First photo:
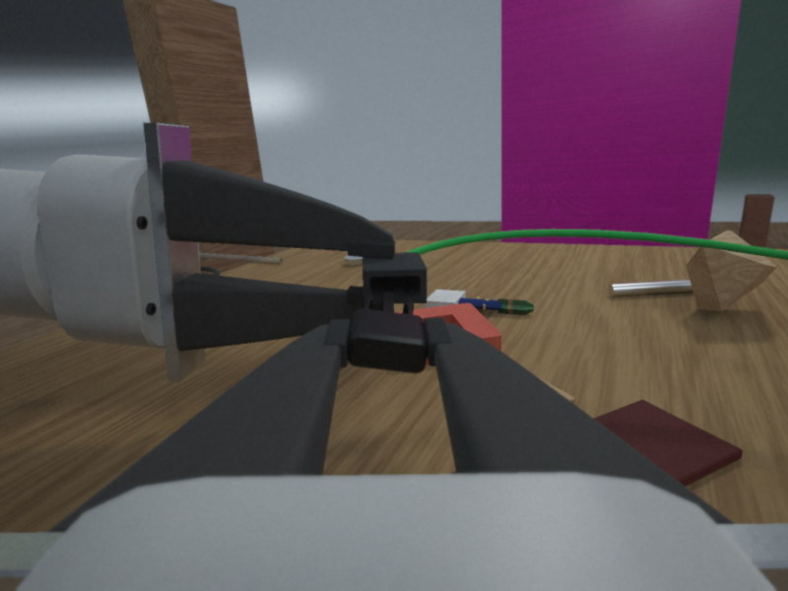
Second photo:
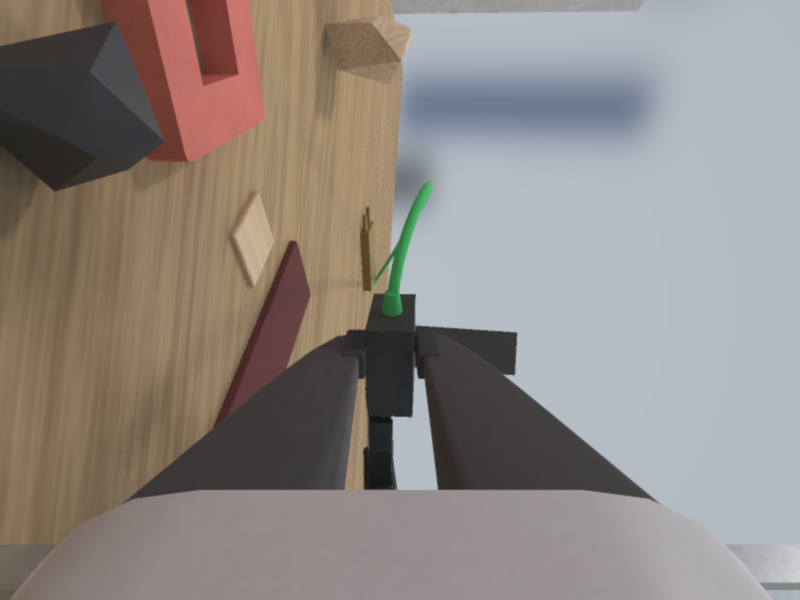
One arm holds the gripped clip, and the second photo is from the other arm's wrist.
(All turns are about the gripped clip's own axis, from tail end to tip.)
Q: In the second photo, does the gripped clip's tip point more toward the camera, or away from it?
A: Toward
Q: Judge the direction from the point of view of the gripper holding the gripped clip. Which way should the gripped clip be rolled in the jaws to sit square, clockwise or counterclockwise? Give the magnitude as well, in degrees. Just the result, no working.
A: Counterclockwise, 8°
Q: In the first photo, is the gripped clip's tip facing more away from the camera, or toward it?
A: Away
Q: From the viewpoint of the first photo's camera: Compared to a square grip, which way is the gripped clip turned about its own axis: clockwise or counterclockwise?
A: Clockwise
